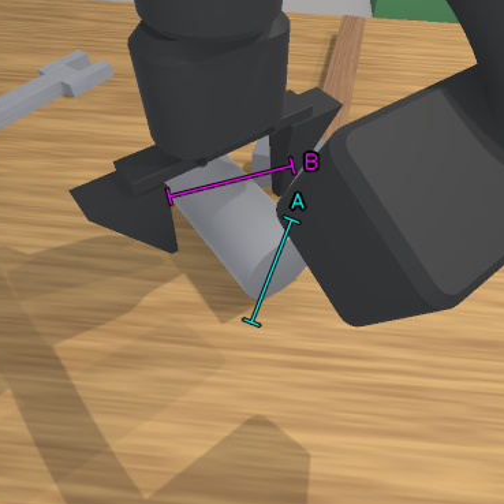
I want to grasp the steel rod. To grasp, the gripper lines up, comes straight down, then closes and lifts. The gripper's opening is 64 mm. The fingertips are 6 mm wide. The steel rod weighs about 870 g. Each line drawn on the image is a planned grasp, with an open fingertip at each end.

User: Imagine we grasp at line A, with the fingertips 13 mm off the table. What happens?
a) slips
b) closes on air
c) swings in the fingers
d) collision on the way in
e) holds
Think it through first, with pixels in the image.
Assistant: Open fingertips: [251, 322] and [291, 219]
Way in: clear.
The fingers overlap it by 26 mm from their tips.
They meet a corner or a slope.
That's too steep for friction to hold.
Answer: a
